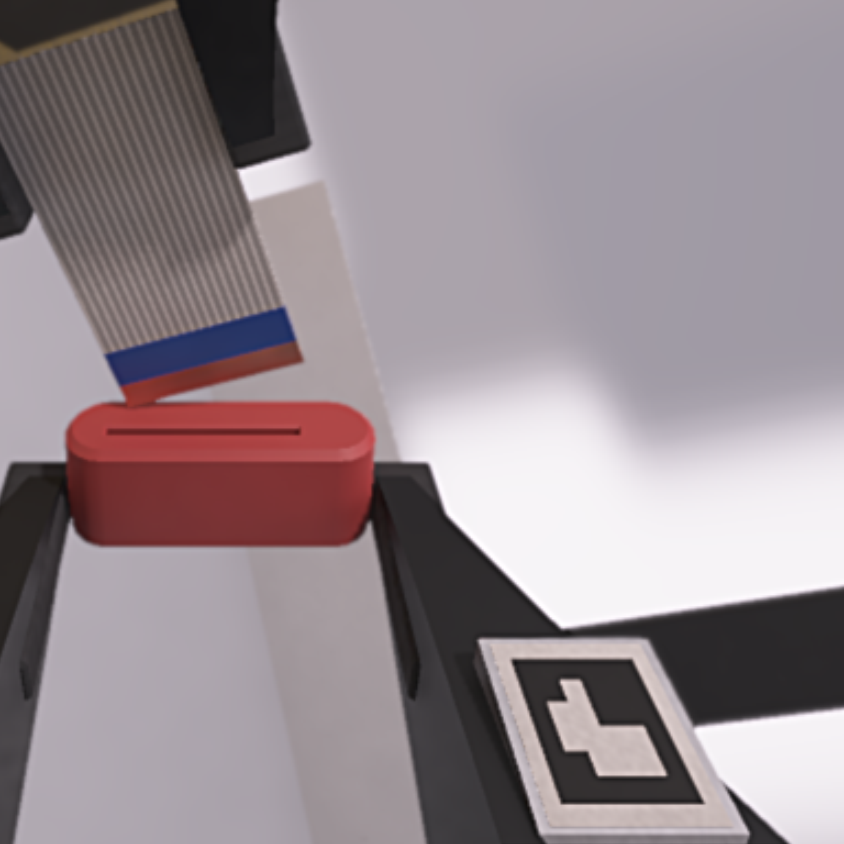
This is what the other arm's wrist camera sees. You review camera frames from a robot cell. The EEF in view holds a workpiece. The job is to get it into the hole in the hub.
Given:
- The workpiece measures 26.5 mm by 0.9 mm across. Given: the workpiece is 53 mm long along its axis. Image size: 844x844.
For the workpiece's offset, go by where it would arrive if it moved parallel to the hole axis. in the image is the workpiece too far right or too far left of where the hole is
too far right

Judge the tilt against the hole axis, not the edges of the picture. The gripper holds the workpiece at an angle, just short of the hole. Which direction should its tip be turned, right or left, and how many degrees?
Left, 18 degrees

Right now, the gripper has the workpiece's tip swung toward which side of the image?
Right

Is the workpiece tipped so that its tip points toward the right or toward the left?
Its tip points toward the right.

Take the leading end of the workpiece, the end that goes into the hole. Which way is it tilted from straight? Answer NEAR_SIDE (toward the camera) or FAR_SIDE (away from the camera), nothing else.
FAR_SIDE

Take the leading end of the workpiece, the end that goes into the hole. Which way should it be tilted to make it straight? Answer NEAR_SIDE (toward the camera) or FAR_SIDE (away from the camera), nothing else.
NEAR_SIDE

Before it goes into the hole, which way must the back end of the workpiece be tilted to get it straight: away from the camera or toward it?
The back end must be tilted 5° away from the camera.

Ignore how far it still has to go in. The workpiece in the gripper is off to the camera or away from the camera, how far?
Away from the camera, 4.6 mm.

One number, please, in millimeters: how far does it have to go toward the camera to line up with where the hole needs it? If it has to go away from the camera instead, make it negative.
+4.6 mm
